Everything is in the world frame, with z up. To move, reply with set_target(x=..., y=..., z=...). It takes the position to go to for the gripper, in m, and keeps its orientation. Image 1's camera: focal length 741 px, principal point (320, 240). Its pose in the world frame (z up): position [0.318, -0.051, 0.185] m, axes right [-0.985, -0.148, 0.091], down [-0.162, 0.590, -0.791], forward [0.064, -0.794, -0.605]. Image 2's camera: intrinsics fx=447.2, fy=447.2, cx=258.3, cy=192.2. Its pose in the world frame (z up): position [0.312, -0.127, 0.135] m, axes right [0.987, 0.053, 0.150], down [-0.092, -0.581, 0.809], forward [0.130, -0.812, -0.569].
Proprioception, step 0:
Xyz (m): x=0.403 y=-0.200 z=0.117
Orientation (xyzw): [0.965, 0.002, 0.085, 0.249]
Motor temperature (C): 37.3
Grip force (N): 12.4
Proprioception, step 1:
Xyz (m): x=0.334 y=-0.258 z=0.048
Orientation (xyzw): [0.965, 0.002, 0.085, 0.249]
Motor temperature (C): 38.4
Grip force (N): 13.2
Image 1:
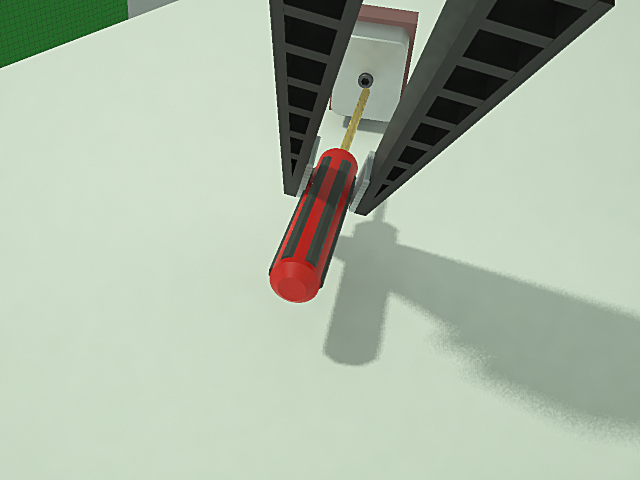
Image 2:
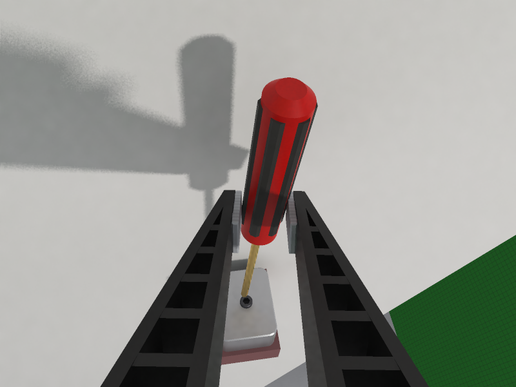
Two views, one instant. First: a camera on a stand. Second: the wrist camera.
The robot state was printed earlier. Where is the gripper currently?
x=0.334 y=-0.258 z=0.048
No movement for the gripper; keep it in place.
set_target(x=0.334, y=-0.258, z=0.048)
